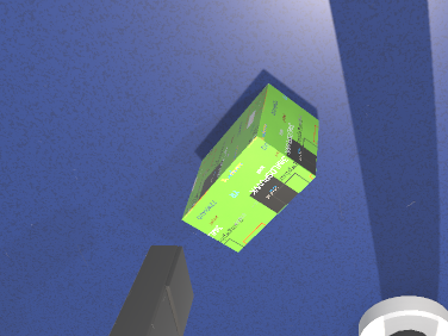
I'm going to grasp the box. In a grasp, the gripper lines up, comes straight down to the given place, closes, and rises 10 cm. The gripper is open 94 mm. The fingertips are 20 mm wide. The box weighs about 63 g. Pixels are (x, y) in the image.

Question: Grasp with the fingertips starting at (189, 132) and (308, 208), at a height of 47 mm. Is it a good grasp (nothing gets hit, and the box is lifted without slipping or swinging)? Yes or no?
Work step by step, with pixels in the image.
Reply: Way in: clear.
The fingers overlap it by 22 mm from their tips.
Width at the pads: 43 mm
Once gripped, the pads press on it head-on.
Weight: about 63 g
Center of mass: (253, 168), 4 mm horizontally from the middle of where it's gripped
The pads can hold that.
Answer: Yes
